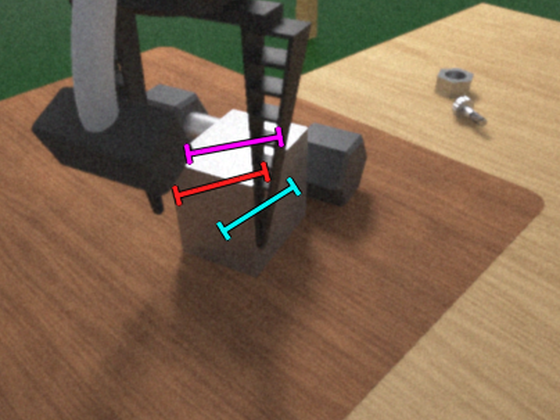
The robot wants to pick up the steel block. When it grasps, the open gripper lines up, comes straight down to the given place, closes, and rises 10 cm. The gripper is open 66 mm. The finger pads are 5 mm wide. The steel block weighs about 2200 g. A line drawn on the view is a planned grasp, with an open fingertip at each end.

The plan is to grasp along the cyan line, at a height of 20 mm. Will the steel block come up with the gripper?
No
